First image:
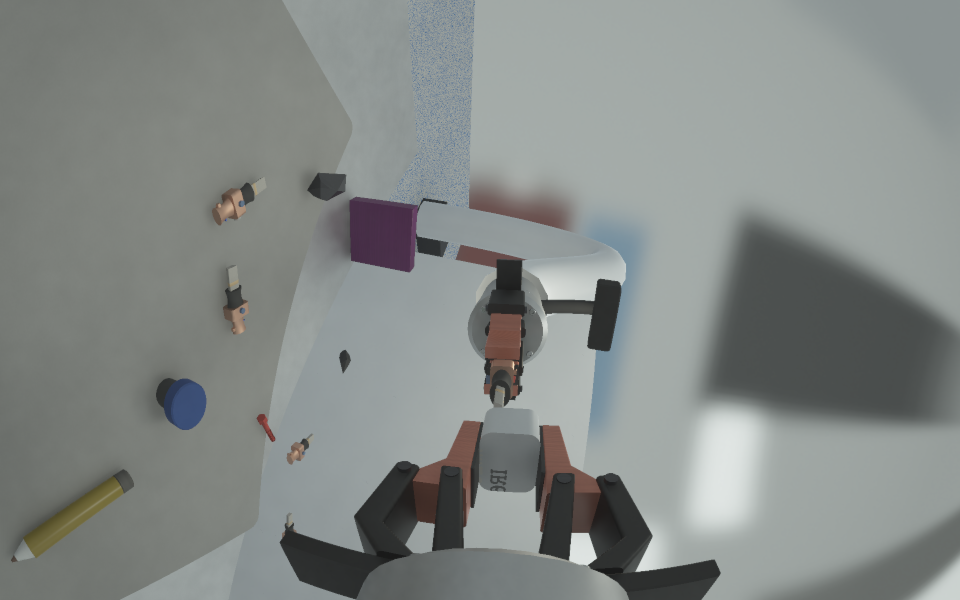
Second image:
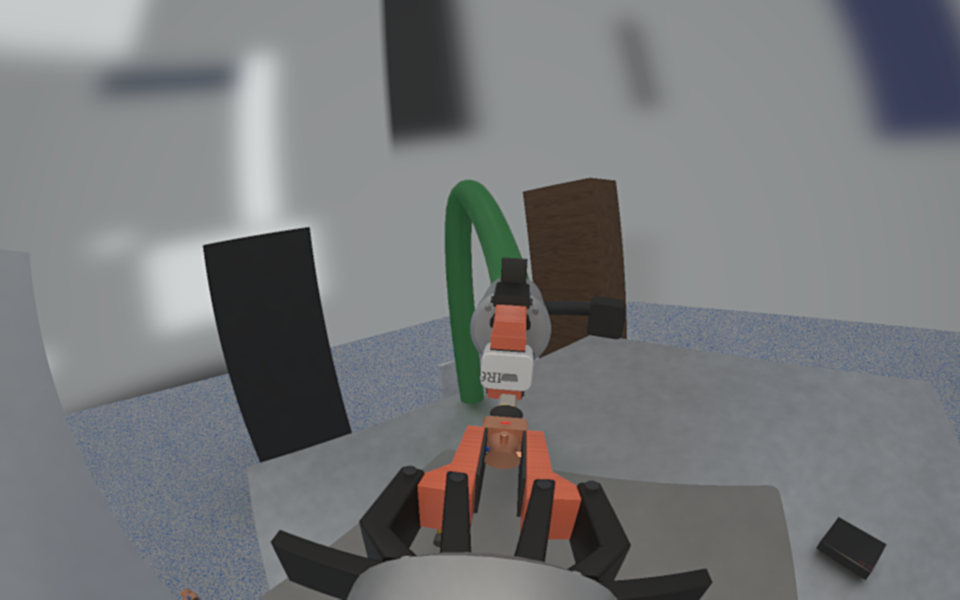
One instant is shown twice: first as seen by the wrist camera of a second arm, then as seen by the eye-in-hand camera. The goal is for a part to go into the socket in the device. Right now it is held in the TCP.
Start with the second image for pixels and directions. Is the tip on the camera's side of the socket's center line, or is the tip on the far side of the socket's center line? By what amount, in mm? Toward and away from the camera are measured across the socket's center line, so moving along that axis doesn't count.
3.8 mm to the far side
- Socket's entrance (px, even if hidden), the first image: (503, 432)
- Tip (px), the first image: (497, 411)
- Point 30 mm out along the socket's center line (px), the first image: (507, 399)
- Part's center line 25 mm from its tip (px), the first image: (500, 387)
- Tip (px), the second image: (508, 397)
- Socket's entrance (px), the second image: (509, 377)
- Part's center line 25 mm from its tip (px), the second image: (505, 423)
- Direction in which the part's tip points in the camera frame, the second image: [0.11, -0.21, 0.97]
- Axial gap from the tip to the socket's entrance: 17.3 mm
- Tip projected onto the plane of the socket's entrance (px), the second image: (509, 383)
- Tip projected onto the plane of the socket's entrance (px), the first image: (494, 431)
